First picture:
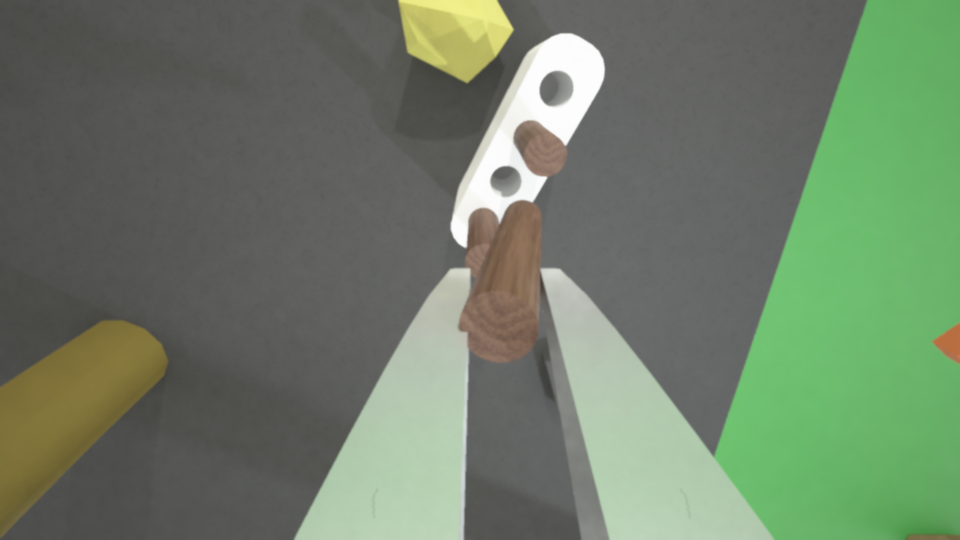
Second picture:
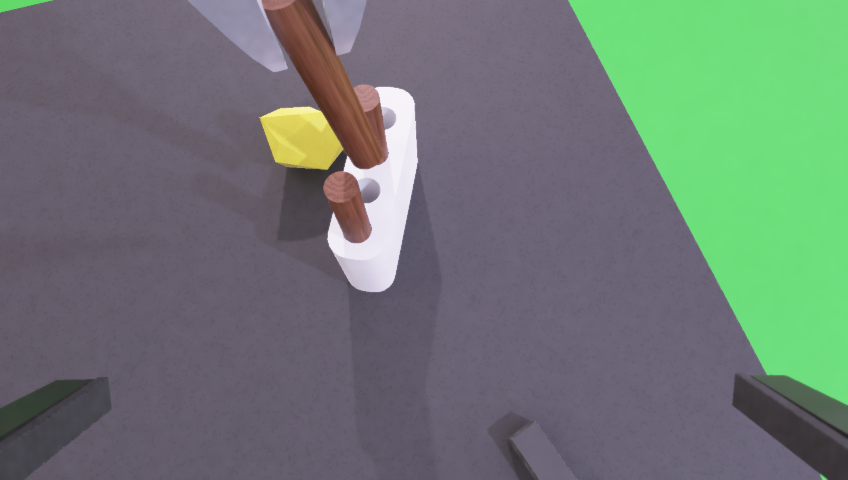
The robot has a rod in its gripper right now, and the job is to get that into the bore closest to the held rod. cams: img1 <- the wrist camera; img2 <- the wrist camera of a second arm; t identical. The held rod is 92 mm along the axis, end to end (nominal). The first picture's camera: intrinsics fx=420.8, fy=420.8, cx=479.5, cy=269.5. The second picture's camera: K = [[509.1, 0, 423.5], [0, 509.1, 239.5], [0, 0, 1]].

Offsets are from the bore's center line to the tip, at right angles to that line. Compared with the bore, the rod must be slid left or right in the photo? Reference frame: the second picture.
Left

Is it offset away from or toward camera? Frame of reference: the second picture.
Toward

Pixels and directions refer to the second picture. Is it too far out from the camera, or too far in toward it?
Too far in toward the camera, 4.7 mm.

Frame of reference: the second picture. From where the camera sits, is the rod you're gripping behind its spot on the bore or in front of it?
In front

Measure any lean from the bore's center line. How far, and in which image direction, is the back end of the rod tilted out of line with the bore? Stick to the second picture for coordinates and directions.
8° to the left

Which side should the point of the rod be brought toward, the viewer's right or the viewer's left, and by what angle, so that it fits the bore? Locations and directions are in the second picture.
The viewer's left, 8°

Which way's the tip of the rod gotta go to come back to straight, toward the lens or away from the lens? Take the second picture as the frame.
Away

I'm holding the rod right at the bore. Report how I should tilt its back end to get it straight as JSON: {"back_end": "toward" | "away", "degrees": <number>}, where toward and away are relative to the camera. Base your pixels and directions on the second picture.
{"back_end": "toward", "degrees": 4}
